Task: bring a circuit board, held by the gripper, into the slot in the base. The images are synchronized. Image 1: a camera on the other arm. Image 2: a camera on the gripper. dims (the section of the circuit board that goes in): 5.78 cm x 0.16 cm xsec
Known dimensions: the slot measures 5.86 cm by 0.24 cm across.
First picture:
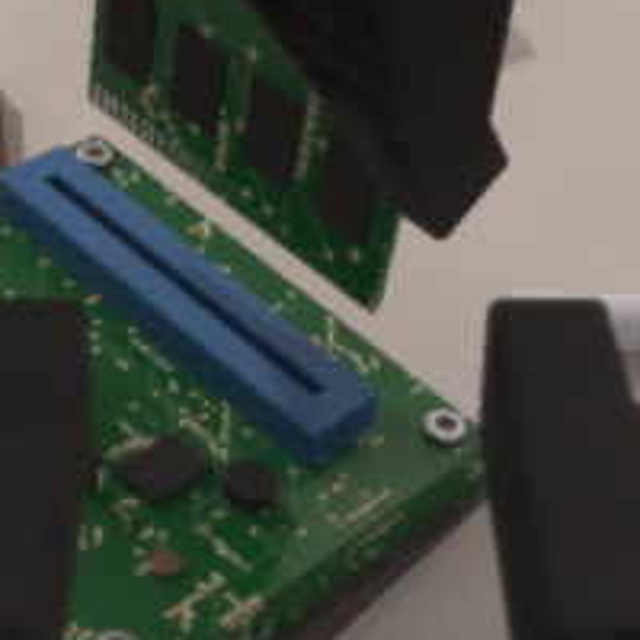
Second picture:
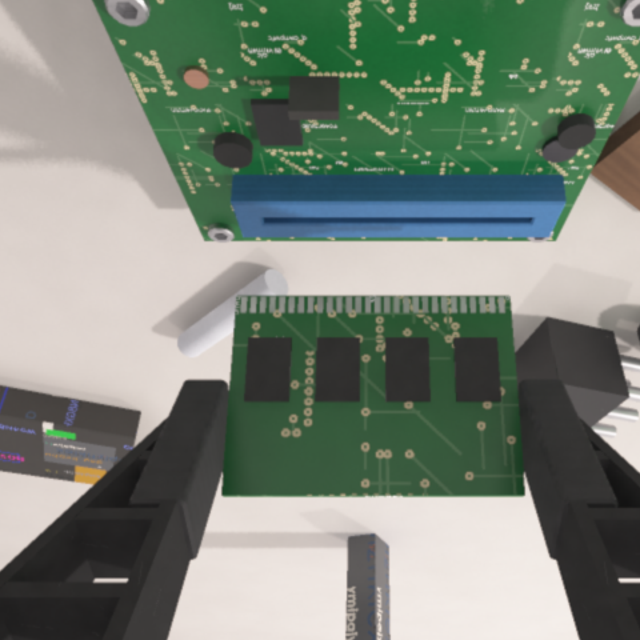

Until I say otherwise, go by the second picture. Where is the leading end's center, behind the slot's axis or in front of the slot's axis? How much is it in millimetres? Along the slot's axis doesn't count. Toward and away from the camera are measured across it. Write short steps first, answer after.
The second picture: leading end at (373, 296), slot at (397, 221)
The first picture: leading end at (225, 200), slot at (178, 277)
Let g be the gap along the axis, d the offset away from the second picture's camera, and s the offset to the right in the second picture
s ≈ -5.3 mm
In the second picture it looks 15.3 mm out along the axis: 0.84 g + 0.55 d + 0.01 s = 15.3
In the first picture it looks 5.1 mm across the axis (right is positive): 0.66 d - 0.75 s = 5.1
Solving: g = 17.2 mm, d = 1.7 mm
=> 1.7 mm behind

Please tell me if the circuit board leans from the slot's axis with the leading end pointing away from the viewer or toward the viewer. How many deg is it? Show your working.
Leading end at (373, 296)
30 mm back along its center line: (373, 434)
If it were straight, that would be at (373, 434)
The difference has a component of 0.0 px toward the viewer
At about 1.27 px/mm, that's 0.0 / 1.27 = 0.0 mm
Its tail end leans asin(0.0 / 30) = 0° that way
=> 0°

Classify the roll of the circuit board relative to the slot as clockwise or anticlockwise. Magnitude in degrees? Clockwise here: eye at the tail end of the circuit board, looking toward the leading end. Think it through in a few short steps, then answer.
Across its leading end, its midline runs from (241, 296) to (505, 296)
Matched to the slot, that would run from (241, 296) to (505, 296)
So it's rolled about 0°
=> 0°
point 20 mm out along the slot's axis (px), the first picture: (192, 170)
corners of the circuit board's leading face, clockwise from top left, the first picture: (91, 103), (99, 100), (374, 307), (366, 312)
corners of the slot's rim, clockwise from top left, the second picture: (262, 218), (532, 218), (530, 224), (264, 224)
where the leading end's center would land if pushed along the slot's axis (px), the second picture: (373, 226)
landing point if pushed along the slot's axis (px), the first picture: (211, 291)

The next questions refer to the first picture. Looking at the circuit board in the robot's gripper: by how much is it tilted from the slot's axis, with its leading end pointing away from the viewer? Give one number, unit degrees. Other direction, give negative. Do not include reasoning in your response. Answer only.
0
